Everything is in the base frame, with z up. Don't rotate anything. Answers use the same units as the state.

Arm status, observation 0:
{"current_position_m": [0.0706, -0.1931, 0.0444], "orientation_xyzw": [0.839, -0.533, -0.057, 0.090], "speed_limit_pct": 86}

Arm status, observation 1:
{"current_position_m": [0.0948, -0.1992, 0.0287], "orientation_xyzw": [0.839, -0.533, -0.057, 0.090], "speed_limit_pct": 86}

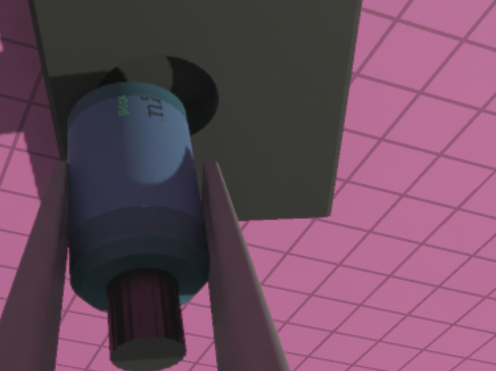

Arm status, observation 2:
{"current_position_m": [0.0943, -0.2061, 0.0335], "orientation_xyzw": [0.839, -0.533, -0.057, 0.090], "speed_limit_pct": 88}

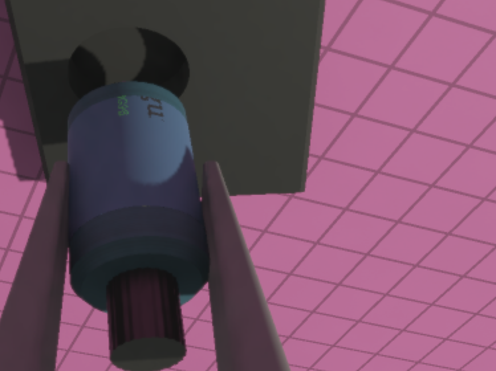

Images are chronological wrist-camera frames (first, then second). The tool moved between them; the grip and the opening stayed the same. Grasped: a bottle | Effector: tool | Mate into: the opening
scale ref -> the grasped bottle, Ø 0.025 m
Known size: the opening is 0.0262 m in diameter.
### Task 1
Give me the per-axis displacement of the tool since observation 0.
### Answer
[0.0237, -0.0130, -0.0109]

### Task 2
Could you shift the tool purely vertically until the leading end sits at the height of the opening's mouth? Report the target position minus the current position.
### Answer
[0.0000, 0.0000, -0.0059]
